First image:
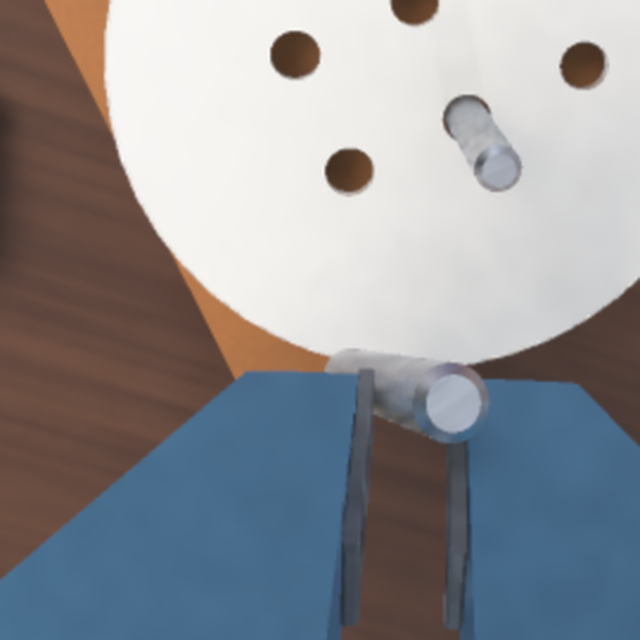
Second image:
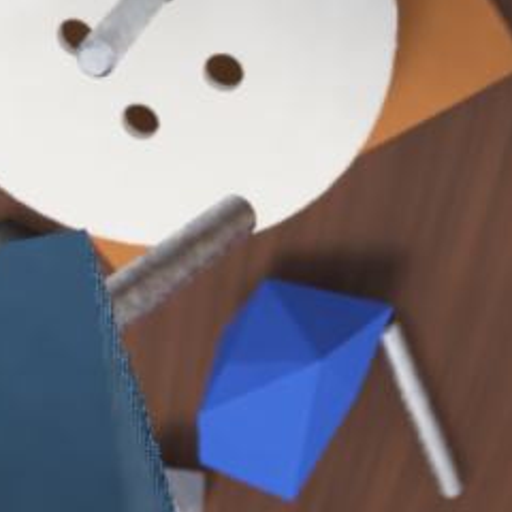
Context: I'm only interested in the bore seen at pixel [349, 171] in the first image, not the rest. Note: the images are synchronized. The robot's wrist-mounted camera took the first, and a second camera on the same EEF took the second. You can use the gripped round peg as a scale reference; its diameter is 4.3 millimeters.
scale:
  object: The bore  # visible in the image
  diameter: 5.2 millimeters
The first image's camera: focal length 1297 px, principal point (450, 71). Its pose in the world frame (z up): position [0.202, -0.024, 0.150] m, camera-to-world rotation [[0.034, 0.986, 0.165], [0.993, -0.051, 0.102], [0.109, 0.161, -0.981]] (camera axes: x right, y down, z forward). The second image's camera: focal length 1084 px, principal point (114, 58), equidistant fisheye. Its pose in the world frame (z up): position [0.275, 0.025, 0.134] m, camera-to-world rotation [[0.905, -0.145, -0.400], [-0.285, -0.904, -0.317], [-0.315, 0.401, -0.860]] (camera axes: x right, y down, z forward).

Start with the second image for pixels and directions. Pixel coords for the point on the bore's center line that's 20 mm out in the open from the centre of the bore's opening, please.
(179, 151)
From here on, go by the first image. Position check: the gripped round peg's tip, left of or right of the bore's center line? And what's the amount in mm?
Left, 2.0 mm
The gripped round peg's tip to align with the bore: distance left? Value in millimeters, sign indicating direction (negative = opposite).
-2.0
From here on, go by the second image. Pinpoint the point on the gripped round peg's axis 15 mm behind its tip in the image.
(143, 283)
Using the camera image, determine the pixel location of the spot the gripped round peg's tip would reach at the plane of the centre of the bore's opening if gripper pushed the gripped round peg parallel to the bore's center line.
(298, 72)
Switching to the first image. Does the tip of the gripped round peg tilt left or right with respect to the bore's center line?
Left
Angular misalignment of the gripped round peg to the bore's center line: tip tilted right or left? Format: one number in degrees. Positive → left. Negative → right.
9
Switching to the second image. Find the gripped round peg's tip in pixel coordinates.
(241, 212)
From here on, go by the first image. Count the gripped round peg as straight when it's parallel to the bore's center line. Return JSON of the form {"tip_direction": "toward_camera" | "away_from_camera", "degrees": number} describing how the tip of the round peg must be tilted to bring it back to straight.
{"tip_direction": "toward_camera", "degrees": 19}
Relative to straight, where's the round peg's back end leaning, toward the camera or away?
It's leaning toward the camera.
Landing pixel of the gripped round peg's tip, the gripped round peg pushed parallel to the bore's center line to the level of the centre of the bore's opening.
(339, 257)
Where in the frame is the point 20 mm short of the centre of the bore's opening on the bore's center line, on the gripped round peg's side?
(356, 225)
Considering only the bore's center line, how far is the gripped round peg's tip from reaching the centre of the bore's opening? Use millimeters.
31.6 mm
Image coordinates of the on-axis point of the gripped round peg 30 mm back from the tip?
(424, 395)
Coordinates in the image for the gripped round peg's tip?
(349, 374)
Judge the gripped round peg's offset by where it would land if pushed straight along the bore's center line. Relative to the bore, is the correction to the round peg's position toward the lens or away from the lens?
Toward the lens
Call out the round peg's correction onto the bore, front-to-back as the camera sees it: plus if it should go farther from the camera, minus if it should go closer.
-9.1 mm
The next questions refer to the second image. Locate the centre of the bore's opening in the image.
(223, 72)
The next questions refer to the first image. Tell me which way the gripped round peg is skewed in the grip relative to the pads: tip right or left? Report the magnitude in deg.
Left, 11°
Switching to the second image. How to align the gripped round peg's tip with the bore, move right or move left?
Left
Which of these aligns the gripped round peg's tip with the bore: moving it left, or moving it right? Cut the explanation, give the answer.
Left
